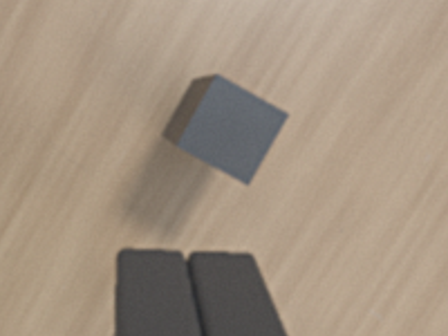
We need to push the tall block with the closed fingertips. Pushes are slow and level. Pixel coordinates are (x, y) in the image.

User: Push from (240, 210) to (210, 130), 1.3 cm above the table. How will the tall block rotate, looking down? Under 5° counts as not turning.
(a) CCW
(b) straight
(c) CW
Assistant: c
